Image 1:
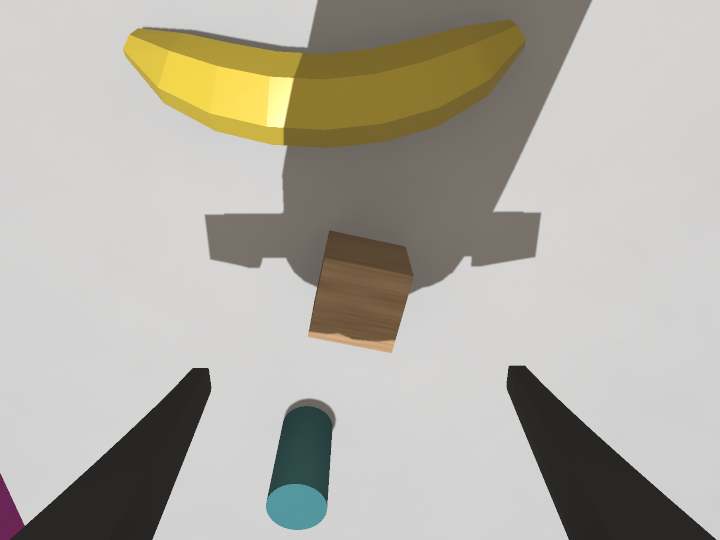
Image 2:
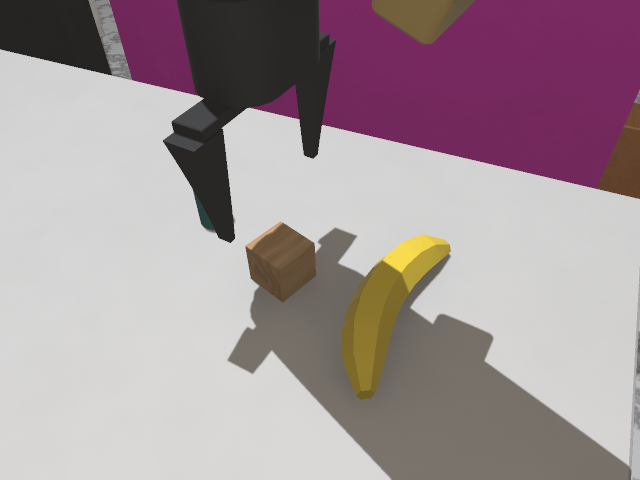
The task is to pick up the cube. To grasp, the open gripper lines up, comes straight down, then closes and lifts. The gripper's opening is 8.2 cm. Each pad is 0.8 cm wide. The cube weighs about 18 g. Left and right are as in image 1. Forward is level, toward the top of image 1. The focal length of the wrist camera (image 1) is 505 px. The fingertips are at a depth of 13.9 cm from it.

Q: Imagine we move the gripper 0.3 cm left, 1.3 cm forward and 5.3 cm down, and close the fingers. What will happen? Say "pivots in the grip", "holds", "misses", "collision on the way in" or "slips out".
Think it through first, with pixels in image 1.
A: Open fingertips: (237, 265) and (463, 263)
Their height above the table: 1.7 cm
Way in: clear.
The fingers overlap it by 1.3 cm from their tips.
Width at the pads: 3.1 cm
Once gripped, the pads press on it about 5° from head-on.
Weight: about 18 g
Center of mass: (359, 289), 1.2 cm horizontally from the middle of where it's gripped
The pads can hold that.
Answer: holds
